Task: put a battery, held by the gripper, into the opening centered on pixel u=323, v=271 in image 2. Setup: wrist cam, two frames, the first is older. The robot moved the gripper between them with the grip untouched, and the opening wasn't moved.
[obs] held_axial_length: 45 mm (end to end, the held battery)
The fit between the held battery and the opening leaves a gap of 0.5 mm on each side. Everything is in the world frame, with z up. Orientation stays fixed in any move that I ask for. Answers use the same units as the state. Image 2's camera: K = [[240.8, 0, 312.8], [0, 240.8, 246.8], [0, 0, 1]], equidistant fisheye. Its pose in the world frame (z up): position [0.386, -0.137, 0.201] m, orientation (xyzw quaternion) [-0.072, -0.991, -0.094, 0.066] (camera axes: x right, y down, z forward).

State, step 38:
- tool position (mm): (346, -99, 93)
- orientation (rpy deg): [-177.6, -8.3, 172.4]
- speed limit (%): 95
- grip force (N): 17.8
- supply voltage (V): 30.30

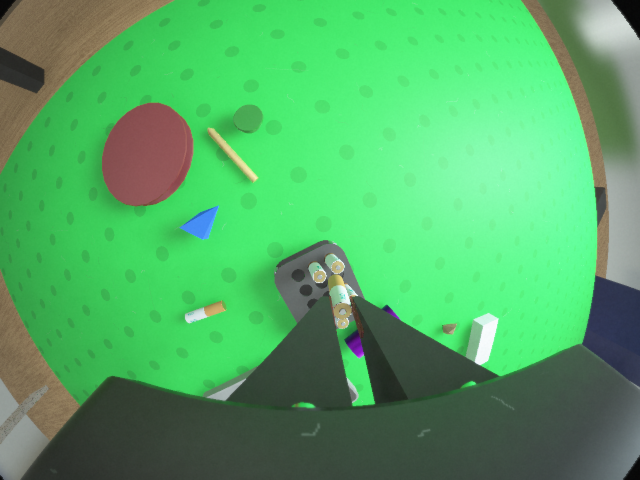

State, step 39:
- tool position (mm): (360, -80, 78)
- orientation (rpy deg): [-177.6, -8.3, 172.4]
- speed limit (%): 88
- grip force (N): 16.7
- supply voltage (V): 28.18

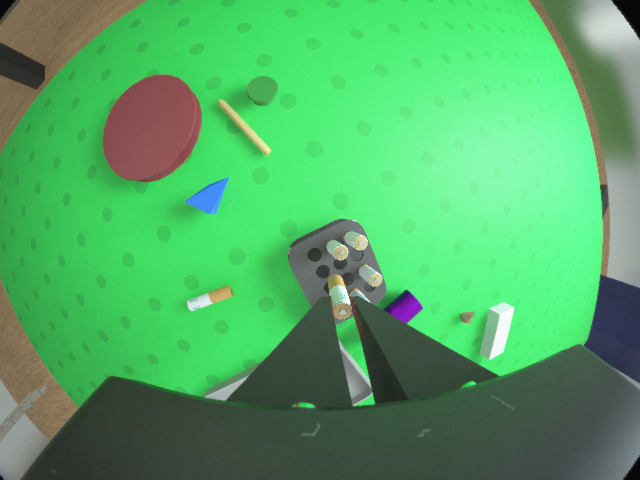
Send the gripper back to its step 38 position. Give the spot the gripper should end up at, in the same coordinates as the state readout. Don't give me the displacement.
(346, -99, 93)
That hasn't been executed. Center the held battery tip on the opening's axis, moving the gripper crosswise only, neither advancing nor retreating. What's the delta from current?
(4, 0, 0)
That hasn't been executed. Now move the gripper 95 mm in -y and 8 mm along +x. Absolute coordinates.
(368, -175, 78)
